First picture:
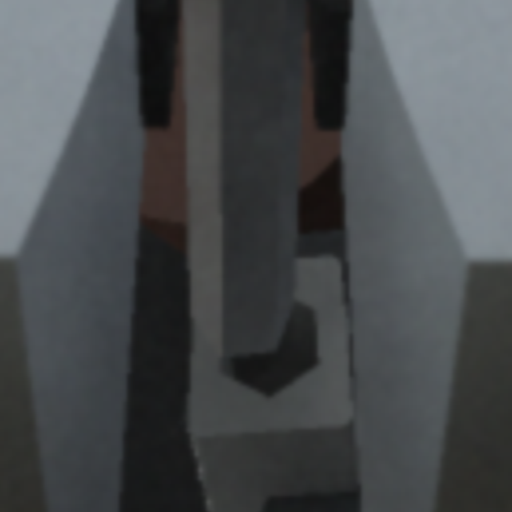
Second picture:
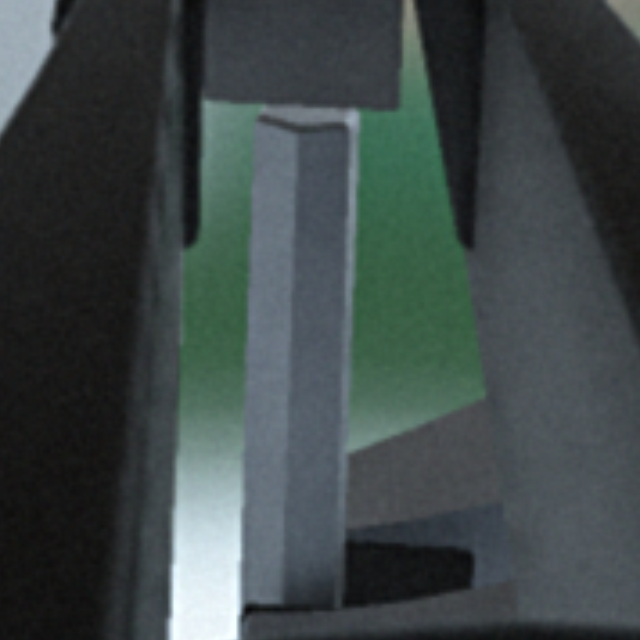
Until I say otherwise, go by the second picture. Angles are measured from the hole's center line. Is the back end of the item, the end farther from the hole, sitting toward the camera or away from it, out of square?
Toward the camera
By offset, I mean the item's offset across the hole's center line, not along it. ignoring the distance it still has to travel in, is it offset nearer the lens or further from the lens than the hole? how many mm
further from the lens, 1.8 mm
